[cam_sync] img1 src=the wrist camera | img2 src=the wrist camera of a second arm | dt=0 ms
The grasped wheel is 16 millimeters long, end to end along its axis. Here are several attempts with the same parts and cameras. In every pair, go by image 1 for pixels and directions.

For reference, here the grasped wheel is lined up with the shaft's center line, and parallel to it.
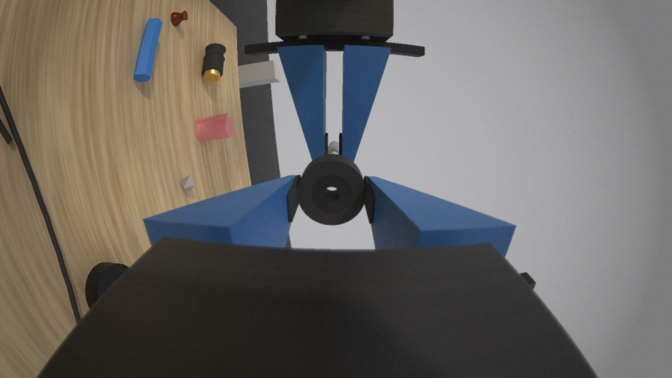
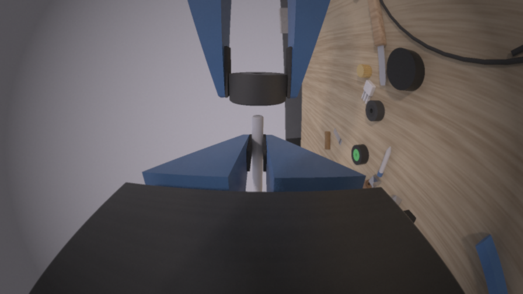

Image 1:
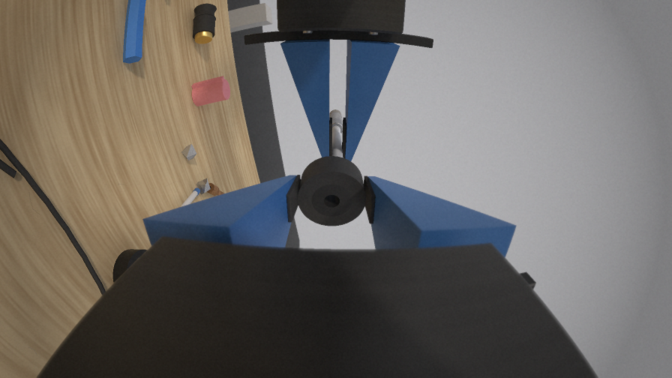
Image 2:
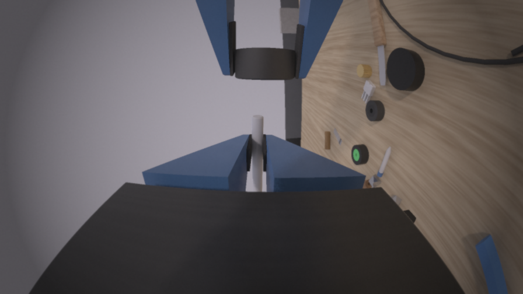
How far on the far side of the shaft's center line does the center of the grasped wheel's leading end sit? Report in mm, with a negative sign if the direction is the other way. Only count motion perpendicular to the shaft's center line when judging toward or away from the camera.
-2.6
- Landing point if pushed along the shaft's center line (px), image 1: (331,162)
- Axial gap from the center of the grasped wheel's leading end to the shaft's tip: 24.4 mm
